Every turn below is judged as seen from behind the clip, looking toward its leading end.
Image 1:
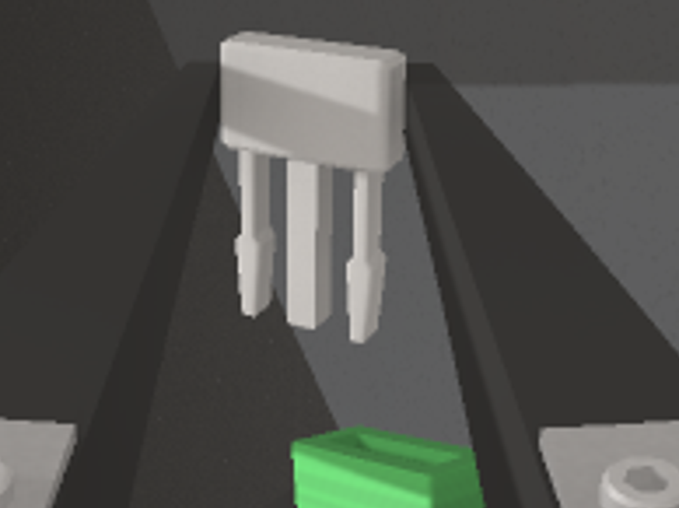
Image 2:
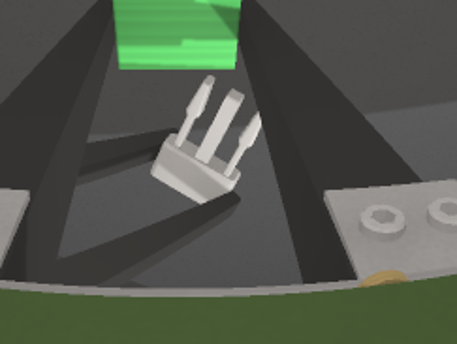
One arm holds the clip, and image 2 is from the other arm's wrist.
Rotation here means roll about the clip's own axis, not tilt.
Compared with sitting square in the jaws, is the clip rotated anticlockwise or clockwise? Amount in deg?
clockwise, 26 degrees
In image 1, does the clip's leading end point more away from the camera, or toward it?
away
